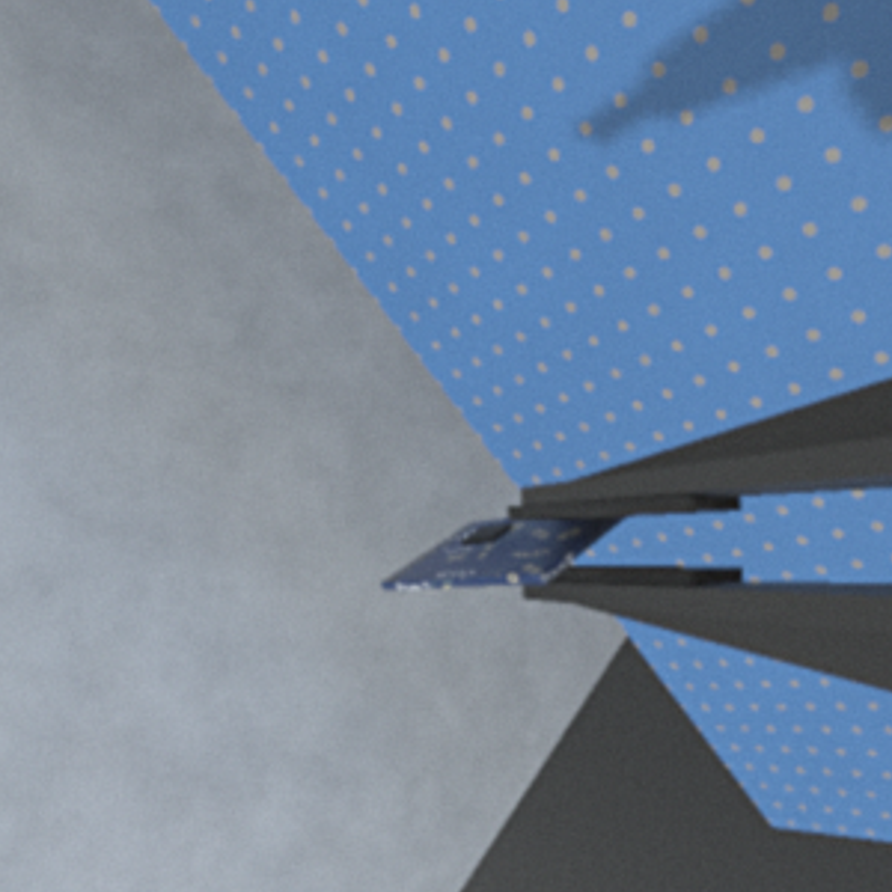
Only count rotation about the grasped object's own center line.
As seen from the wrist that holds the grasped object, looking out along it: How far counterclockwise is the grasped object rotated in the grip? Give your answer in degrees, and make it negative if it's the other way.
27.1
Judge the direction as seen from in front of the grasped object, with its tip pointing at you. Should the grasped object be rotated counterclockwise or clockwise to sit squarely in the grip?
counterclockwise
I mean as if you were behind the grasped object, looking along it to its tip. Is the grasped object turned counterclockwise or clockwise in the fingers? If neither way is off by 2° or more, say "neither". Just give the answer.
counterclockwise
